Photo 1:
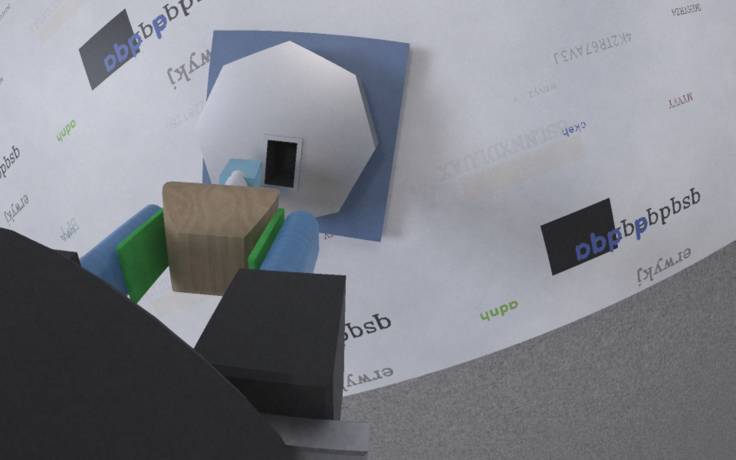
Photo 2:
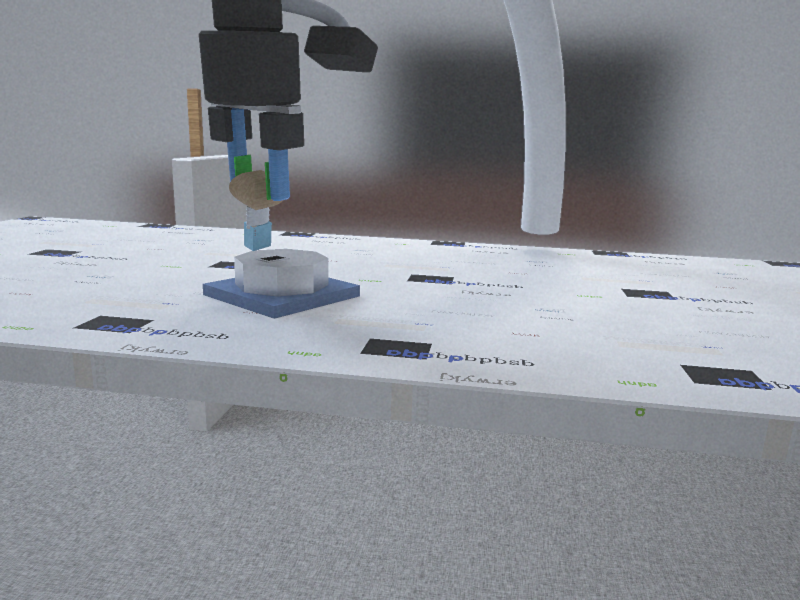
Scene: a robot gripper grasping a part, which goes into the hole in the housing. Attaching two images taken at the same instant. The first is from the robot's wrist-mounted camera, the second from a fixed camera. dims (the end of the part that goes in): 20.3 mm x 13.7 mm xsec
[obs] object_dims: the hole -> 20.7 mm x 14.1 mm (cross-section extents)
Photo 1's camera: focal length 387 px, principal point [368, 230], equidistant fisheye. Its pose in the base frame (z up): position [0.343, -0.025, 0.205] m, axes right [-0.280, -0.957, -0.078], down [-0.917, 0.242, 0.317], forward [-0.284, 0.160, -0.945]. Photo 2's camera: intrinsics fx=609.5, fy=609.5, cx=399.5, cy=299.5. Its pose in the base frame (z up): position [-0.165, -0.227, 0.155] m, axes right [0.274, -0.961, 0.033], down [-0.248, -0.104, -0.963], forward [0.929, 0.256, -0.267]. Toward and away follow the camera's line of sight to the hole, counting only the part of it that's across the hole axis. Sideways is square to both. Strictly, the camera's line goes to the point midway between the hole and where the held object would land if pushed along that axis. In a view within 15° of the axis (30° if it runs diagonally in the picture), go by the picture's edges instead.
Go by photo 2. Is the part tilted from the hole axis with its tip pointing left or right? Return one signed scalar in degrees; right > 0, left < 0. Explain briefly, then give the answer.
Tip at [257, 246]
50 mm back along its center line: [258, 194]
If it were straight, that would be at [255, 191]
The difference has a component of 2.5 px right
At about 1.16 px/mm, that's 2.5 / 1.16 = 2.2 mm
Its tail end leans asin(2.2 / 50) = 3° that way, so its tip points left
Final answer: -3
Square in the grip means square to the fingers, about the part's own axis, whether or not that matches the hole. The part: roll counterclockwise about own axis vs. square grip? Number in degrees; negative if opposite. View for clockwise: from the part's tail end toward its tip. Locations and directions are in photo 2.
-6
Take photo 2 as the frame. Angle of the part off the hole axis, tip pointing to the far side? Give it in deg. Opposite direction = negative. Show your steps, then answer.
If it were straight, the part would be seen about 79° from end-on
It's seen about 64° from end-on
Its tail end leans 79 - 64 = 15° to the near side, so its tip points to the far side
Final answer: 15
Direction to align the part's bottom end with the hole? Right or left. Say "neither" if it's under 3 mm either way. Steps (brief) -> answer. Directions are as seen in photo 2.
Tip at [257, 246], hole at [272, 258]
Gap along the axis ≈ 10.3 mm
Pushed straight in, it lands at [257, 257]
Its miss has a component of 15.0 px left
Scale that way ≈ 1.11 px/mm
Offset = 15.0 / 1.11 = 13.5 mm
Final answer: right
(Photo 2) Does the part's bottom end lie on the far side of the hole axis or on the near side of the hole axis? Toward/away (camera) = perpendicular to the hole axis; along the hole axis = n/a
far side
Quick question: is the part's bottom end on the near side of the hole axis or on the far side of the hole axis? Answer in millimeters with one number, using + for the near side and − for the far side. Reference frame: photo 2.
-5.5
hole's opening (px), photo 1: [280, 163]
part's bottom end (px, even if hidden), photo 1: [245, 180]
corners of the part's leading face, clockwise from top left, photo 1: [231, 158], [261, 160], [259, 201], [230, 199]
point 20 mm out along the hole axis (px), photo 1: [266, 171]
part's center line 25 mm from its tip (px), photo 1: [235, 203]
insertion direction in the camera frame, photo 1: [0.08, -0.32, 0.95]
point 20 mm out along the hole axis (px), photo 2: [272, 236]
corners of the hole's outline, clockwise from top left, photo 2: [258, 258], [276, 255], [286, 257], [268, 260]
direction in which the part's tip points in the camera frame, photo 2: [-0.13, 0.86, 0.50]
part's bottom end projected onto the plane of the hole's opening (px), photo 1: [253, 176]
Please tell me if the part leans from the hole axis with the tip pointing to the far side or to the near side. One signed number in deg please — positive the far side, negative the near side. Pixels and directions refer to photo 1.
7
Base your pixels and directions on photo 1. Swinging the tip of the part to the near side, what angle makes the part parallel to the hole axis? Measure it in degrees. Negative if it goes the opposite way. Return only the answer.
7
